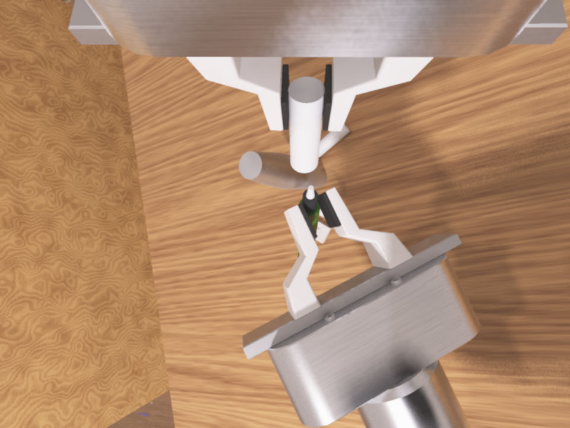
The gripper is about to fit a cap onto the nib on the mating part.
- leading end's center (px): (304, 161)
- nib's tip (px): (310, 187)
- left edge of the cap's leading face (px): (290, 161)
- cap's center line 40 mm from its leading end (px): (306, 93)
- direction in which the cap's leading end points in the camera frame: [0.03, 0.45, 0.89]
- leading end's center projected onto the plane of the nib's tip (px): (304, 163)
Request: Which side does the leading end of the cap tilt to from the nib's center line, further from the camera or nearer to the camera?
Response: nearer
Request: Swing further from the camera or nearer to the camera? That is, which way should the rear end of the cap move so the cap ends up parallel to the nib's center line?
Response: nearer
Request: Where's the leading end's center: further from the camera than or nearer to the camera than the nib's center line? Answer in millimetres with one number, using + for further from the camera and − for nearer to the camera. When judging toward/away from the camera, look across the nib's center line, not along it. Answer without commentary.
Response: 12
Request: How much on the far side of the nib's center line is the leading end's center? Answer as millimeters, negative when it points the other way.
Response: 12
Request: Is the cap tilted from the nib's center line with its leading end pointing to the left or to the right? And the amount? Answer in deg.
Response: 0°
